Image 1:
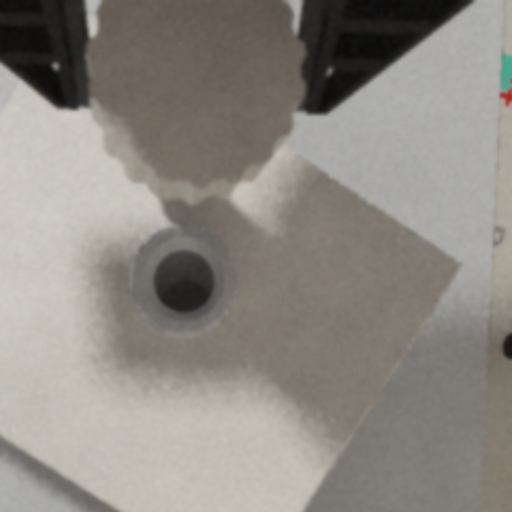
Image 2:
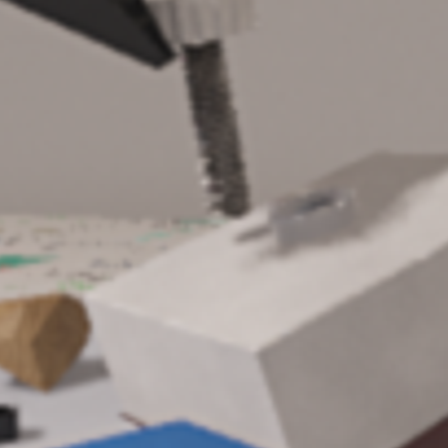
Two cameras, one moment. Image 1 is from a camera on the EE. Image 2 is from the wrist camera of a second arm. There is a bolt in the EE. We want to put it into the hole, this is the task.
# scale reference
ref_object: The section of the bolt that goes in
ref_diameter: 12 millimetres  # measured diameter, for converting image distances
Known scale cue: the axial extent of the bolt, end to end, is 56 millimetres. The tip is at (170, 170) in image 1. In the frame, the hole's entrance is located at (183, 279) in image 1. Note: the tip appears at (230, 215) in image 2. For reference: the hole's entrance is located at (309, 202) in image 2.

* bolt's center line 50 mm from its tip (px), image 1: (193, 85)
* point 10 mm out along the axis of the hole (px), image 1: (182, 267)
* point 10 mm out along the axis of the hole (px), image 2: (297, 164)
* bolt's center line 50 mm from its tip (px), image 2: (196, 17)
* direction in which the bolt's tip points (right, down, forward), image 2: [0.16, 0.97, 0.17]
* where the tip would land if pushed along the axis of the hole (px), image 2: (231, 219)
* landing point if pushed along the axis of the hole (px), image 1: (170, 171)
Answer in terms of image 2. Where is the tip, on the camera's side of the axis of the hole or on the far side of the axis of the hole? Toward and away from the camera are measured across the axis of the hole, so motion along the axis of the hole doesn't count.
far side
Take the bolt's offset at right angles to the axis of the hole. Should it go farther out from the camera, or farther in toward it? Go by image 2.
Farther in toward the camera, 7.7 mm.
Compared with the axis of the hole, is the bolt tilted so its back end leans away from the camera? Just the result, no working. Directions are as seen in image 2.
yes
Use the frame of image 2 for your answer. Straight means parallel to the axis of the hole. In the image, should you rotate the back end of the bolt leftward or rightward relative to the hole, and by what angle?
Leftward, 9°
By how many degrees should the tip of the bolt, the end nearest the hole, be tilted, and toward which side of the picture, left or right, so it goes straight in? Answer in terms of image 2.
9° to the right
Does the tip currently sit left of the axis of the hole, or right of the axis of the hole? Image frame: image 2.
left
